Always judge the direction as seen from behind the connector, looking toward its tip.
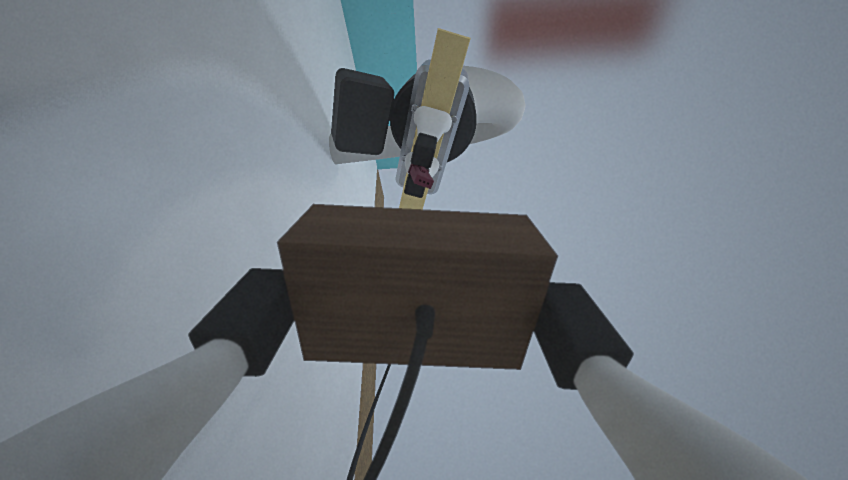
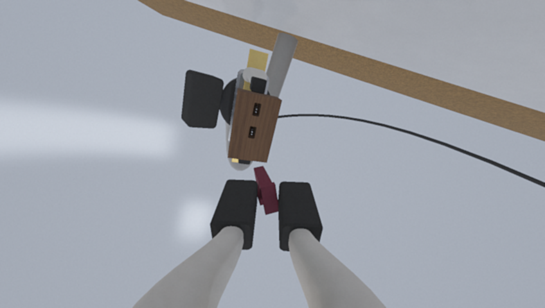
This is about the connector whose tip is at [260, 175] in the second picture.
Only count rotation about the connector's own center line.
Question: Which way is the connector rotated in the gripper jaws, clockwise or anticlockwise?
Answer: Anticlockwise
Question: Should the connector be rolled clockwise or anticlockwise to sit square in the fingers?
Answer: Clockwise
